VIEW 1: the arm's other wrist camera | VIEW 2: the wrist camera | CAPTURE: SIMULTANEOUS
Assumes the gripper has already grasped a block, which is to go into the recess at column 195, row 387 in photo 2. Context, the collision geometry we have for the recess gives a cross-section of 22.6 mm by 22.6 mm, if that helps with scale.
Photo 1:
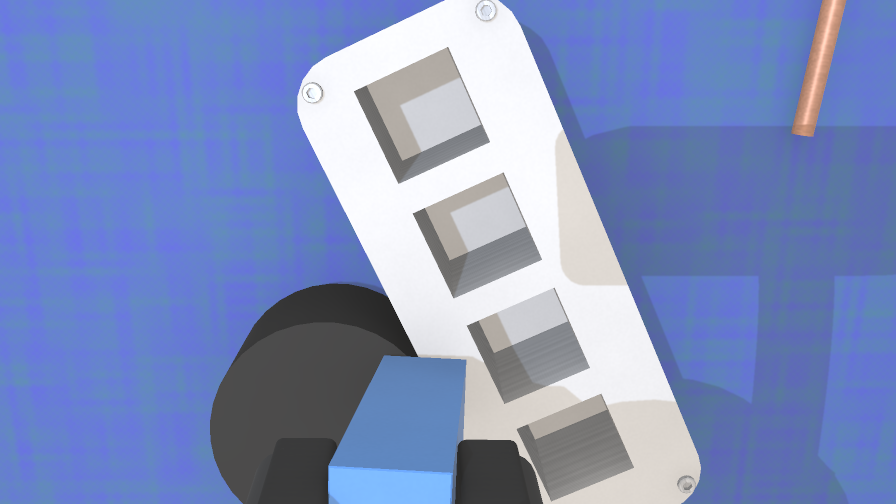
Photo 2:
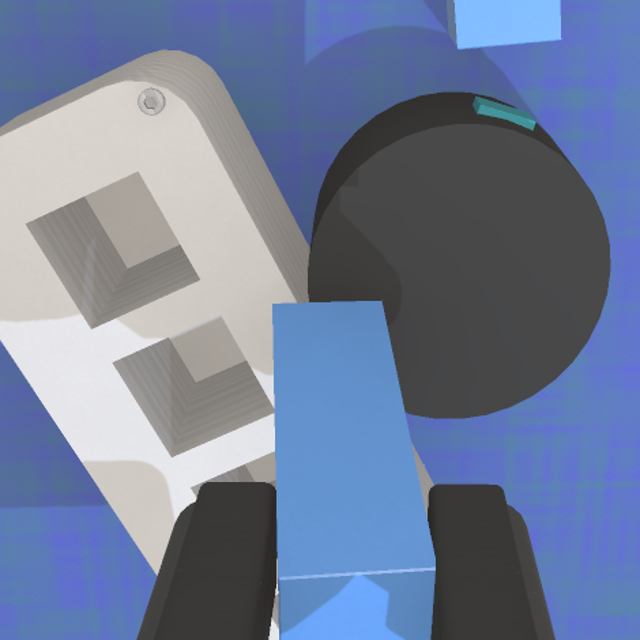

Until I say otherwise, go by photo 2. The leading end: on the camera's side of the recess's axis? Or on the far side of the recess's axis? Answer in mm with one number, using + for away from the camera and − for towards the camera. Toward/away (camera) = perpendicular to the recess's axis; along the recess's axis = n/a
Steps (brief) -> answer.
Photo 2: leading end at x=326, y=347, recess at x=195, y=387
Photo 1: leading end at x=423, y=397, recess at x=528, y=347
Let g be the gap along the axis, d the offset away from photo 2's camera, and s the offset to the right in photo 2
s ≈ 22.2 mm
In photo 2 it looks -13.4 mm out along the axis: 0.48 g + 0.87 d - 0.1 s = -13.4
In photo 1 it looks 4.0 mm out along the axis: 0.4 g - 0.79 d - 0.47 s = 4.0
Solving: g = 5.1 mm, d = -15.7 mm
=> -15.7
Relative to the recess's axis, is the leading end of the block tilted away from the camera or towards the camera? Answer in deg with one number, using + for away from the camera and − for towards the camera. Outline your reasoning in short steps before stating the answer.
Leading end at x=326, y=347
50 mm back along its center line: x=347, y=545
If it were straight, that would be at x=316, y=505
The difference has a component of 36.8 px away from the camera
At about 6.29 px/mm, that's 36.8 / 6.29 = 5.9 mm
Its rear end leans asin(5.9 / 50) = 7° that way, so its leading end points towards the camera
=> -7
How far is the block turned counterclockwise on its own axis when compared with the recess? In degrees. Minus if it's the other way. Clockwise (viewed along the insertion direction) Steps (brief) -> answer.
Across its leading end, its midline runs from x=273, y=349 to x=379, y=345
Matched to the recess, that would run from x=279, y=368 to x=375, y=325
So it's rolled about 26° clockwise
=> -26
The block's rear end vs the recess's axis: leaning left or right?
Right
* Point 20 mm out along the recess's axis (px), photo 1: x=540, y=383
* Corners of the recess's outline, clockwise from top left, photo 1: x=466, y=325, x=554, y=287, x=590, y=367, x=504, y=404
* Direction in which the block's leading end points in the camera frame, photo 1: [0.06, -0.14, 0.99]
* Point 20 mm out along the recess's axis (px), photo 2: x=177, y=442
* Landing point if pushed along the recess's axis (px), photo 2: x=327, y=335
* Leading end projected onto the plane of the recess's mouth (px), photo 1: x=423, y=387
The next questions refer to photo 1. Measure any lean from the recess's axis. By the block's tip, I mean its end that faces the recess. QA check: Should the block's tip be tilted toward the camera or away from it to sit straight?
The tip should be tilted 9° toward the camera.
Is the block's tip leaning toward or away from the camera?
It's leaning away from the camera.
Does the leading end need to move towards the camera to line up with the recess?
Yes
